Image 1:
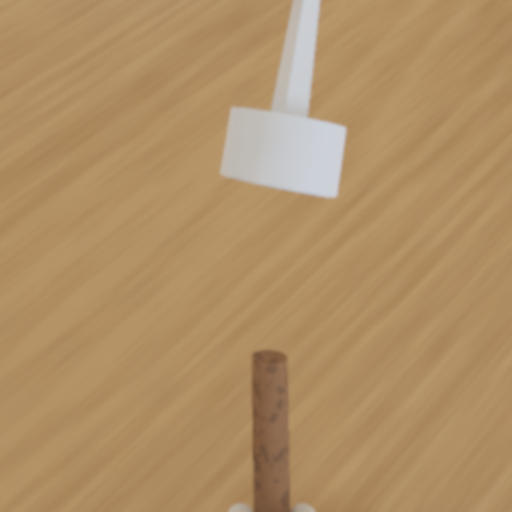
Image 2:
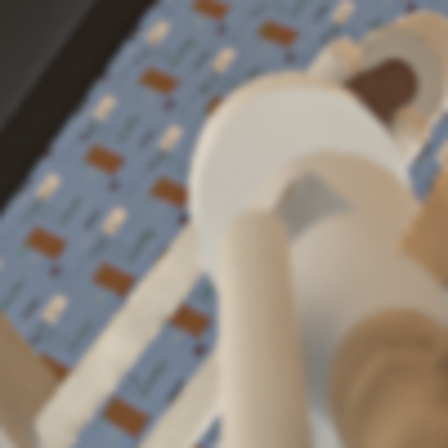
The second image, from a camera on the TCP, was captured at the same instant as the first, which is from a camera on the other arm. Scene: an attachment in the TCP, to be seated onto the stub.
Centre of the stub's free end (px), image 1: (269, 356)
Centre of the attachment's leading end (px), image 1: (277, 186)
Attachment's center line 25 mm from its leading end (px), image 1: (303, 18)
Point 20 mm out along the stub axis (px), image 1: (266, 218)
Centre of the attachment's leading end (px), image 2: (293, 190)
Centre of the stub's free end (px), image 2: (344, 119)
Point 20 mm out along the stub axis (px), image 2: (318, 138)
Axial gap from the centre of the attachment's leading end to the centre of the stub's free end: 25 mm
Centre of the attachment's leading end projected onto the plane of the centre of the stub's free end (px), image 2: (329, 161)
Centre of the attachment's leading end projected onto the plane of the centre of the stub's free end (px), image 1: (280, 366)
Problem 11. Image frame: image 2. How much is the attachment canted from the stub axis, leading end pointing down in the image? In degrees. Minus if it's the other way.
-3.0
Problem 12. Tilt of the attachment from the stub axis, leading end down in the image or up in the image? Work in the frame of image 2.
Up
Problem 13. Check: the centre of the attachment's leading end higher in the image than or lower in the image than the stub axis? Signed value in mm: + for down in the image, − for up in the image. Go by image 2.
3
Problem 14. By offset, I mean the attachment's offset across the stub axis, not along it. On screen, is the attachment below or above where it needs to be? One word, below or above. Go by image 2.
below
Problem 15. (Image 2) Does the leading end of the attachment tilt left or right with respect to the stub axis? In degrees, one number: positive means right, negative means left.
-12.4
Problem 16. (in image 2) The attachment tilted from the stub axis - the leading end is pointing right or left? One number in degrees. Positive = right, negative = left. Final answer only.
-12.4
